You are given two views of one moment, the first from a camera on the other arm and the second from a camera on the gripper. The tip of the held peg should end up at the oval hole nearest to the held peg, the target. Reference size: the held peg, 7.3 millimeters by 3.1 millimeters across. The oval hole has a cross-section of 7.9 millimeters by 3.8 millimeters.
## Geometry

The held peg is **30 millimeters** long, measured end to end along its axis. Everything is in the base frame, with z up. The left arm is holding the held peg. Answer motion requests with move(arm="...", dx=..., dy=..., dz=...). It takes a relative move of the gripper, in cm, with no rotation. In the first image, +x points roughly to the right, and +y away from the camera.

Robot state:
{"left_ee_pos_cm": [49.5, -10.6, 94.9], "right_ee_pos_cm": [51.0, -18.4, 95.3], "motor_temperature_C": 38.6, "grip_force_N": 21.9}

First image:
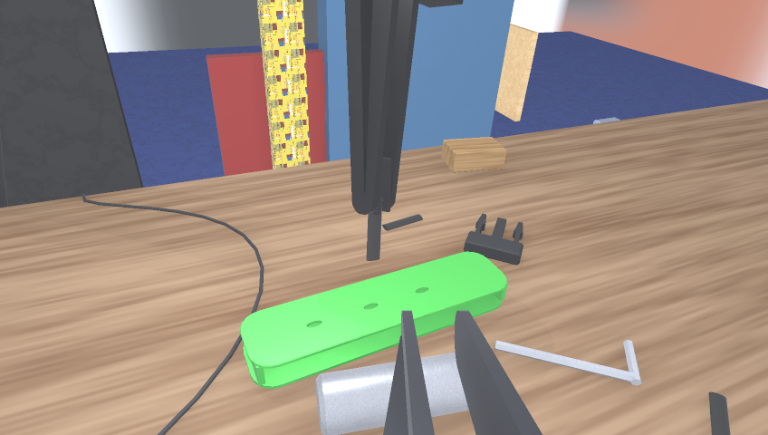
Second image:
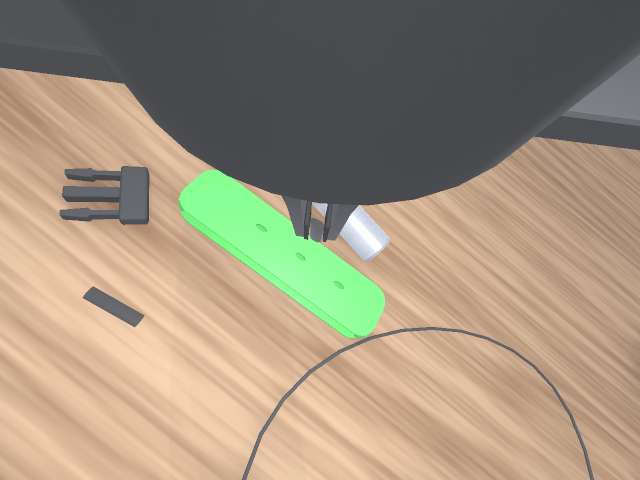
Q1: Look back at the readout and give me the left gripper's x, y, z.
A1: [49.5, -10.6, 94.9]

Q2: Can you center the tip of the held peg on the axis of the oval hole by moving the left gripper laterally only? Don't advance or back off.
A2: move(arm="left", dx=0.0, dy=0.0, dz=0.0)

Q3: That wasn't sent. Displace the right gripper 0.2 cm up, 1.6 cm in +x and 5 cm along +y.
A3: move(arm="right", dx=1.6, dy=5.0, dz=0.2)
